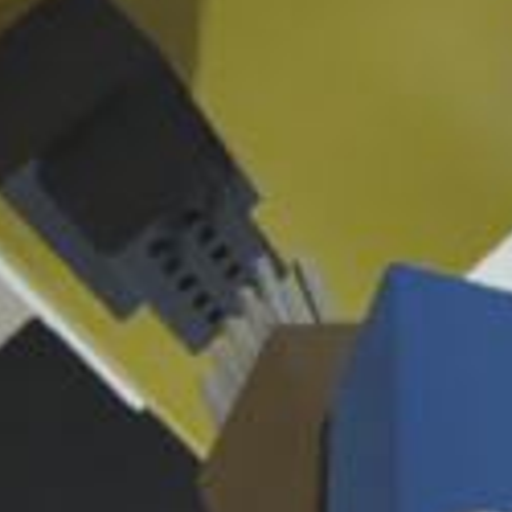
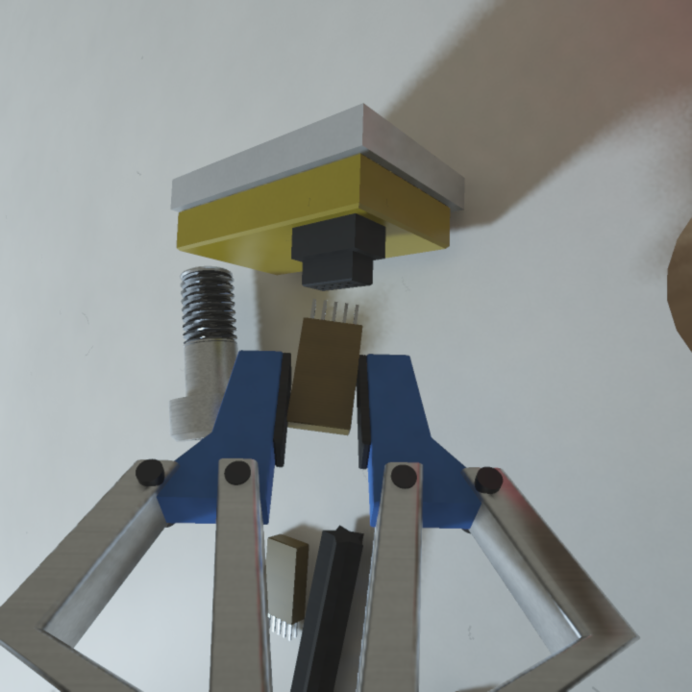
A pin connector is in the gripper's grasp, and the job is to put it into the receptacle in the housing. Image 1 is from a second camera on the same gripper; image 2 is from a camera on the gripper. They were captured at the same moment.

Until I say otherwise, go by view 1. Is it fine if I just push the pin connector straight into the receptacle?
No. Tilt the pin connector's rear end 17.2° right and 8.2° farther from the camera, pivoting on its tip. Roll it 41.0° counterclockwise, as seen from its rear end. Then push it straight in.
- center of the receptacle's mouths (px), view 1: (205, 267)
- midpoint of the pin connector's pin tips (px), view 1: (250, 320)
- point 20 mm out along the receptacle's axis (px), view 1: (422, 504)
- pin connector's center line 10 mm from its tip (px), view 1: (305, 460)
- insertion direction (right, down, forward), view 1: [-0.63, -0.67, 0.39]
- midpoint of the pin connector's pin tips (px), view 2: (335, 304)
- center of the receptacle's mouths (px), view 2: (336, 286)
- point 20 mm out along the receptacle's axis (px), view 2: (333, 369)
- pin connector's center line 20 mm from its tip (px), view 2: (324, 384)
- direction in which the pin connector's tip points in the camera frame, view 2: [0.12, -0.91, 0.39]
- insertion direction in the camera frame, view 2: [0.03, -1.00, 0.09]
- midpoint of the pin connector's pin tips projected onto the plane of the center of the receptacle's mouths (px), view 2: (336, 286)
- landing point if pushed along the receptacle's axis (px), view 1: (203, 269)
